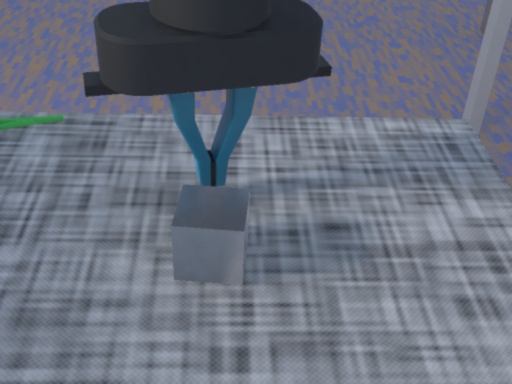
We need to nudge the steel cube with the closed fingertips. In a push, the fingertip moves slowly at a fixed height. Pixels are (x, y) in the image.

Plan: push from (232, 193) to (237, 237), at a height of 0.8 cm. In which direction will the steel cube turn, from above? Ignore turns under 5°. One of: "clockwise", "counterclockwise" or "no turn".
clockwise
